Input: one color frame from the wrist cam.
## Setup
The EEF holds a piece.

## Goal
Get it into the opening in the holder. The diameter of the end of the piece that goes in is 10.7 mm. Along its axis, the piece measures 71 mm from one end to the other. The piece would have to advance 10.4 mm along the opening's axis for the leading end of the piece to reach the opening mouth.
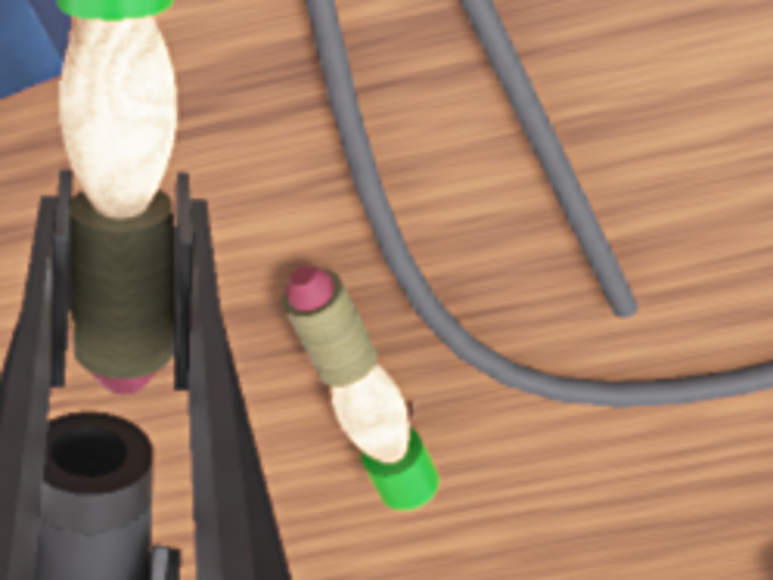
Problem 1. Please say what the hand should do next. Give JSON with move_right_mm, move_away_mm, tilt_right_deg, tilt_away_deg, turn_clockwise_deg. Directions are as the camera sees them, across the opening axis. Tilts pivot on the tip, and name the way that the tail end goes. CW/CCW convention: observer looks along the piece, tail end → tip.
{"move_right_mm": -4.9, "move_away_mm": -2.1, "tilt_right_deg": 2, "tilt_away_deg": -1, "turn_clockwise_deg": 0}
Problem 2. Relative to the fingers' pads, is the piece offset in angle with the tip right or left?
Right
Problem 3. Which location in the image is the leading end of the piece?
[124, 381]
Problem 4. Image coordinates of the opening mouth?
[89, 451]
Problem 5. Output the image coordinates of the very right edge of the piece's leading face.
[146, 381]
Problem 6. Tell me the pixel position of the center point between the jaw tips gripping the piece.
[122, 241]
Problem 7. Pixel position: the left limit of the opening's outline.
[50, 450]
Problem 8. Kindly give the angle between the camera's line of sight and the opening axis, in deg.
53°
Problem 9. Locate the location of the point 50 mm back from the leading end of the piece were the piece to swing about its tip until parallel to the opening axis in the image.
[132, 60]
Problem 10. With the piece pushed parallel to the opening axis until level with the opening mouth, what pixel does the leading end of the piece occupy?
[123, 442]
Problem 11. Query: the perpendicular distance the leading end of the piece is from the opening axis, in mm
5.3 mm
